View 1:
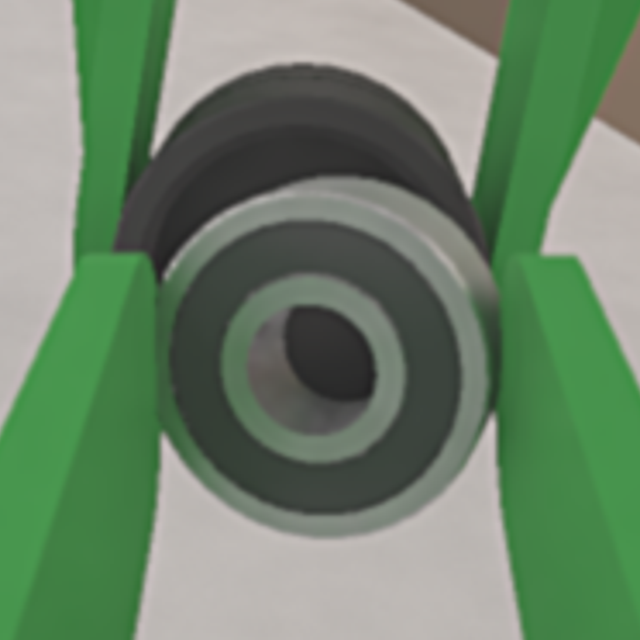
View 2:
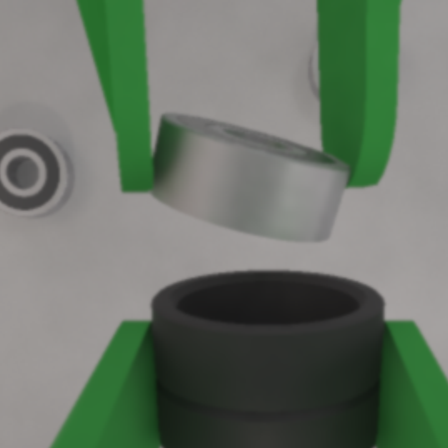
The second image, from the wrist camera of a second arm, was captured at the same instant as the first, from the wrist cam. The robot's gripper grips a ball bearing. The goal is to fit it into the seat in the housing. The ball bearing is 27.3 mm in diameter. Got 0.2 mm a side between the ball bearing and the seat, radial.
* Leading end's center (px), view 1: (342, 342)
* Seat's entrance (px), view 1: (298, 287)
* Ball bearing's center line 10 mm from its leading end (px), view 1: (311, 370)
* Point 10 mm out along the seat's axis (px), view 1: (296, 321)
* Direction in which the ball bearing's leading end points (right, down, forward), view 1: [0.28, -0.20, 0.94]
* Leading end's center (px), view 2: (240, 209)
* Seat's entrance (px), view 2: (268, 295)
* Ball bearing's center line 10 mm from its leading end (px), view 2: (257, 140)
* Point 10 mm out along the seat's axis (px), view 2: (267, 228)
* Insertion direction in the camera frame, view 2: [0.00, 0.95, 0.33]
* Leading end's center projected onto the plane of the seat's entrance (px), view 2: (241, 295)
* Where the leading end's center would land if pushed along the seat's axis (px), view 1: (341, 297)
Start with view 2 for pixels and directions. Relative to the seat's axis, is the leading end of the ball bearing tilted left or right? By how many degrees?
Left, 15 deg
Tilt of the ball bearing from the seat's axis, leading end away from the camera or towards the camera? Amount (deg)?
Away, 4 deg
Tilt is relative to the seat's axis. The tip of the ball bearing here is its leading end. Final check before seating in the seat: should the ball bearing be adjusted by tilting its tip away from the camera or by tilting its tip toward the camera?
It should be adjusted by tilting its tip 4° toward the camera.
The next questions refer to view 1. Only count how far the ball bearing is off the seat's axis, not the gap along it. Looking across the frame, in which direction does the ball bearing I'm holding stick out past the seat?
To the right.
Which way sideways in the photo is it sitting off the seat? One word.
right
